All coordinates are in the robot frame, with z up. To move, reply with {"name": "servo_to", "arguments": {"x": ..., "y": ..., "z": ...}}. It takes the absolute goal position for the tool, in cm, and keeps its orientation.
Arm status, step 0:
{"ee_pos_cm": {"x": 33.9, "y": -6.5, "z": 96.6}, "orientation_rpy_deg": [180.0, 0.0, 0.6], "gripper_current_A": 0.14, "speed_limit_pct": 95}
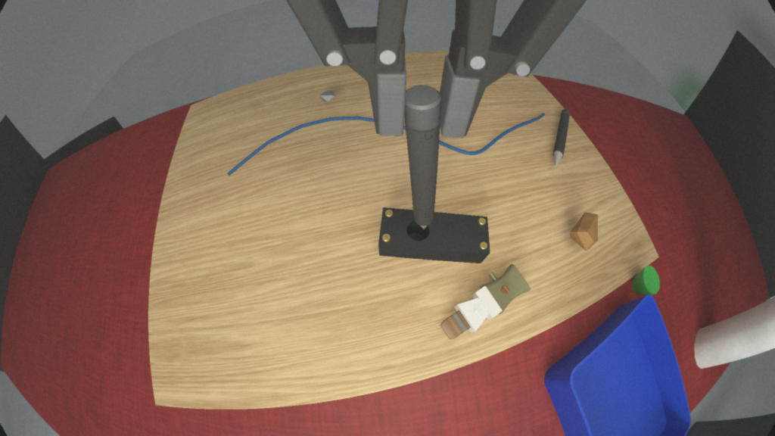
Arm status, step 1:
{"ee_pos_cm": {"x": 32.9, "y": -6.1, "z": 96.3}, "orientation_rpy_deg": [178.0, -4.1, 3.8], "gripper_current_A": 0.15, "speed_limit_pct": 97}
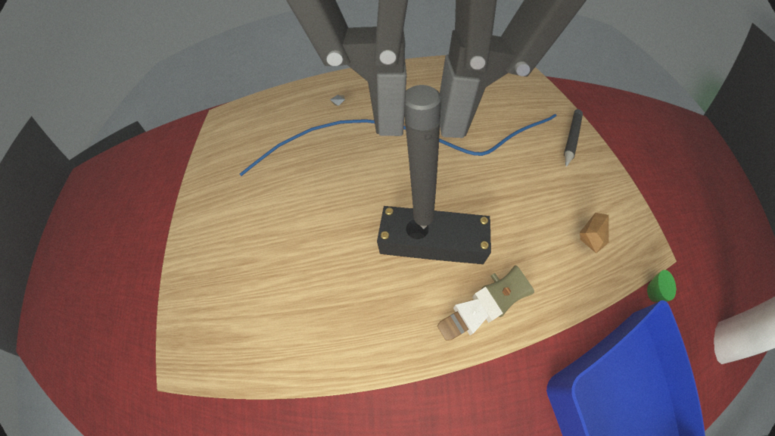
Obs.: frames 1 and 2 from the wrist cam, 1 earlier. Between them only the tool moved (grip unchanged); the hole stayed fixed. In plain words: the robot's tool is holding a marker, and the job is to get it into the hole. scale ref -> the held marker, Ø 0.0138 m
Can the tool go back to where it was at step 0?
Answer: {"name": "servo_to", "arguments": {"x": 33.9, "y": -6.5, "z": 96.6}}

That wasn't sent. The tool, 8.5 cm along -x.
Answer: {"name": "servo_to", "arguments": {"x": 24.4, "y": -6.1, "z": 96.3}}
